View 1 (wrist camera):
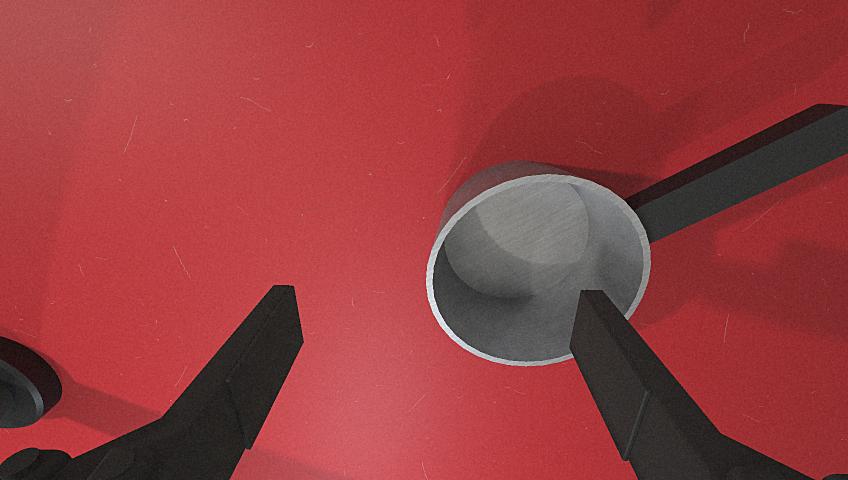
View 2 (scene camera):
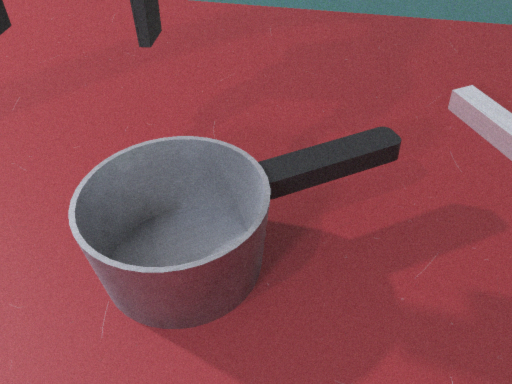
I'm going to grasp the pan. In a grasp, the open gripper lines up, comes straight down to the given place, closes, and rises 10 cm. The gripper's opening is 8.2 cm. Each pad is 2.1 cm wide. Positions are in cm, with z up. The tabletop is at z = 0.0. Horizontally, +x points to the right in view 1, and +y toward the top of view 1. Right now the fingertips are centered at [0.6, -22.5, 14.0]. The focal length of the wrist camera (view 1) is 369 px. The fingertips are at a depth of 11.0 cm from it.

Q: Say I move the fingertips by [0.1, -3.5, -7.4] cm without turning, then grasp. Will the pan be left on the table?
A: Yes.

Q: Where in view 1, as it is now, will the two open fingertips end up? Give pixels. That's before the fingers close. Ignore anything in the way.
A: [358, 284] and [516, 286]
